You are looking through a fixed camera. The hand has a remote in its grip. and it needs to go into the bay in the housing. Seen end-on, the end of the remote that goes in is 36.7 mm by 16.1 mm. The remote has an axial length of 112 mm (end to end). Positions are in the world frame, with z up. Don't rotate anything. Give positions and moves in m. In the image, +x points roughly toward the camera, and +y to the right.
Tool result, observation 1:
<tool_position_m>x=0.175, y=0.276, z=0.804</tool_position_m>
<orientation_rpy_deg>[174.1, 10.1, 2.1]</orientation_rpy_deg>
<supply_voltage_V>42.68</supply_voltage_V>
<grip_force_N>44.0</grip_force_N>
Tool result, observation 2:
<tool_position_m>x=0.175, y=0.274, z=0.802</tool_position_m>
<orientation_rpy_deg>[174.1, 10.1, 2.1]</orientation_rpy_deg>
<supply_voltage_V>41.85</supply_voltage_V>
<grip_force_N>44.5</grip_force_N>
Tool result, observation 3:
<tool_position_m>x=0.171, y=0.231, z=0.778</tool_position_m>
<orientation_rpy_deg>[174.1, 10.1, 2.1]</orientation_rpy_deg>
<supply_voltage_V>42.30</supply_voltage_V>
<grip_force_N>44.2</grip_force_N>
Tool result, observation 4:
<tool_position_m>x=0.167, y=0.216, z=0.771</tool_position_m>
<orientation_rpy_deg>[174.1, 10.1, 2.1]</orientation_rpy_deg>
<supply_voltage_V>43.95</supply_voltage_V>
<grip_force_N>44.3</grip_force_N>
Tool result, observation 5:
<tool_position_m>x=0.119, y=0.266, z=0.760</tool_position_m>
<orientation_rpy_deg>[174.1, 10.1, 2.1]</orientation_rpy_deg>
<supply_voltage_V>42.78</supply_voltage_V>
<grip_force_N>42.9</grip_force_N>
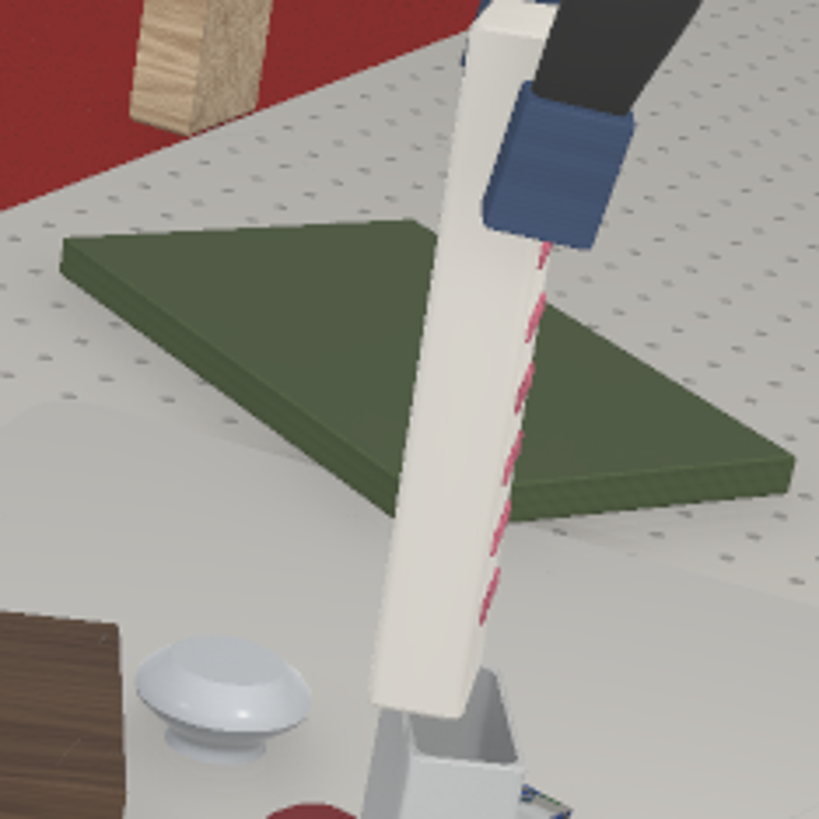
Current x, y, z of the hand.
x=0.119, y=0.266, z=0.760
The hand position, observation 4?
x=0.167, y=0.216, z=0.771
